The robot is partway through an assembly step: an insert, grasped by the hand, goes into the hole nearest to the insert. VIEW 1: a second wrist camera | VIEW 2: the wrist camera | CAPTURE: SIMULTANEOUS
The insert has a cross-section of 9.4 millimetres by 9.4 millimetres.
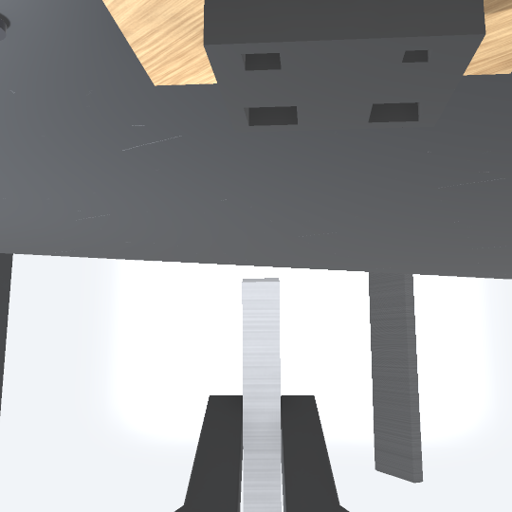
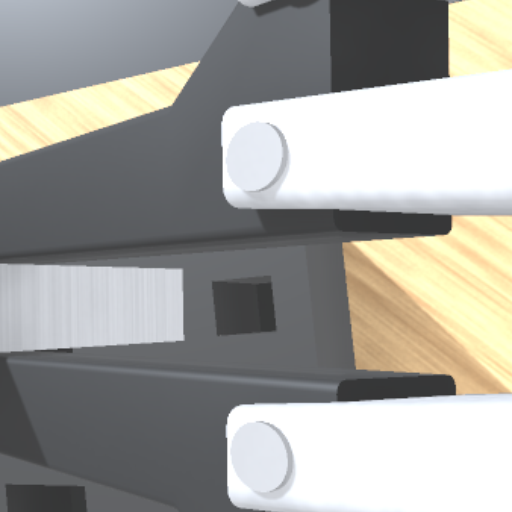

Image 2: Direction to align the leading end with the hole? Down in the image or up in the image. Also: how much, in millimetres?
0.3 mm down

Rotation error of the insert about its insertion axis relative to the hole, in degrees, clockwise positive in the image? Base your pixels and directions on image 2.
+5

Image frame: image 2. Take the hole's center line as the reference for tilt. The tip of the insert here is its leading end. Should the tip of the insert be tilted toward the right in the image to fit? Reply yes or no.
no

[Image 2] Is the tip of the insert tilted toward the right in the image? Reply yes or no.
yes

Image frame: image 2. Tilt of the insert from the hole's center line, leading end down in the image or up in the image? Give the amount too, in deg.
0°
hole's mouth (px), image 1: (261, 62)
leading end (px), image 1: (260, 279)
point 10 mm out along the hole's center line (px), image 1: (261, 96)
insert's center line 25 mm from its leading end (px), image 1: (261, 378)
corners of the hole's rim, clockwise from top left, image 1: (241, 54), (279, 52), (281, 69), (245, 70)
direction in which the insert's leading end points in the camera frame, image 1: [-0.01, -1.00, 0.00]
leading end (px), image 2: (150, 305)
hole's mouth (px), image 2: (243, 306)
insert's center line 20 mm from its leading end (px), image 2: (62, 306)
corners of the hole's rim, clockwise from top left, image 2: (211, 281), (270, 275), (276, 332), (217, 336)
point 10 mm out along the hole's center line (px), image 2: (228, 306)
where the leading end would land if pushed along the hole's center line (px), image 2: (261, 304)
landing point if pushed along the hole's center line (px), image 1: (260, 57)
